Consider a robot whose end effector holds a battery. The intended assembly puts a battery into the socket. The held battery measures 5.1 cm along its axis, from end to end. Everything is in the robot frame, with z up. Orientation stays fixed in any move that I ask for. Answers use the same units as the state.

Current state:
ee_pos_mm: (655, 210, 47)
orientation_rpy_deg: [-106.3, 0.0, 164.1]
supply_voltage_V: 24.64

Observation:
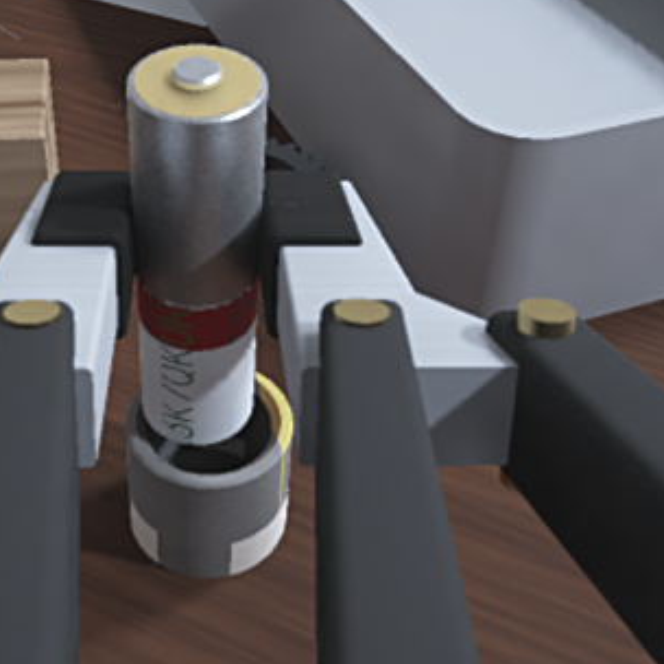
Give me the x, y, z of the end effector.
(655, 210, 47)
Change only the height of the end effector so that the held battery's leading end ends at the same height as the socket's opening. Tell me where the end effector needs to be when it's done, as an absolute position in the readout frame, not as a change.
(655, 210, 47)
